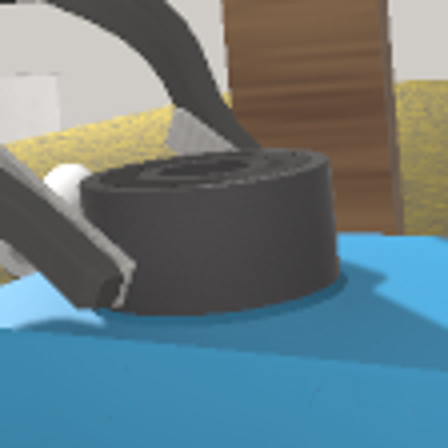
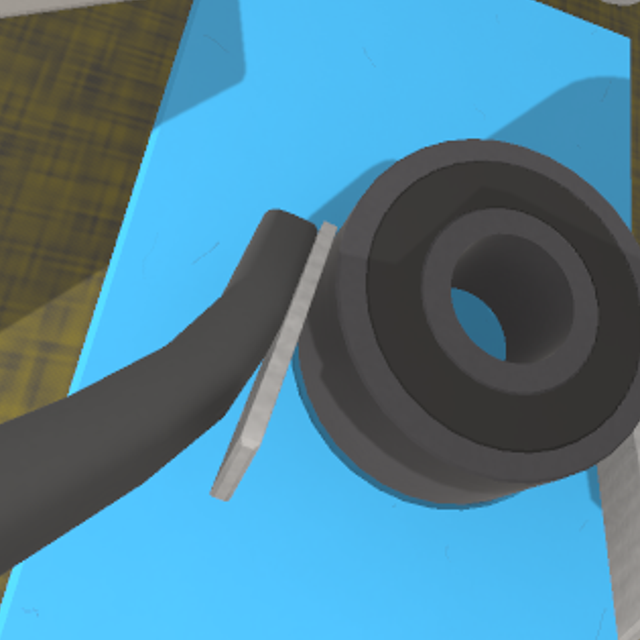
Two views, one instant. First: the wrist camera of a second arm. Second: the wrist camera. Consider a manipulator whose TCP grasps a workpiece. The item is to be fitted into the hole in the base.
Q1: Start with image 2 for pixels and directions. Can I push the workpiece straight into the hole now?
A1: Yes. It's lined up and straight, so push it straight in.

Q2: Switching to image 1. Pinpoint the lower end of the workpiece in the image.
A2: [215, 281]

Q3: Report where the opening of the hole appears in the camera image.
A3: [217, 288]

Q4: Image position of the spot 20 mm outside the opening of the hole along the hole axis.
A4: [205, 163]

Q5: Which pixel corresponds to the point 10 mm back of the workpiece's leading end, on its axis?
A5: [209, 219]

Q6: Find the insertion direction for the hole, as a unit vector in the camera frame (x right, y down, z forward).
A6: [0.09, 0.99, 0.10]

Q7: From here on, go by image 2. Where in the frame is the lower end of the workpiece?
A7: [453, 343]

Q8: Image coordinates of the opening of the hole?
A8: [450, 343]

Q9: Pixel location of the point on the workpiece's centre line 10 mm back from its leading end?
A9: [484, 319]

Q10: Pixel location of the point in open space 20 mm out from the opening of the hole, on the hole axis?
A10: [518, 290]

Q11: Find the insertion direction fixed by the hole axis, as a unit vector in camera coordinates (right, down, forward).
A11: [-0.42, 0.38, 0.82]

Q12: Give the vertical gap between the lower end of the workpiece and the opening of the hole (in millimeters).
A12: 1

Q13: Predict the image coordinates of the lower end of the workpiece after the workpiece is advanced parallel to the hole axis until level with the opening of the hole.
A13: [449, 345]

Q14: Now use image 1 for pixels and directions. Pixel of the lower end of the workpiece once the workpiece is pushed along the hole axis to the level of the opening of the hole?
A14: [216, 288]
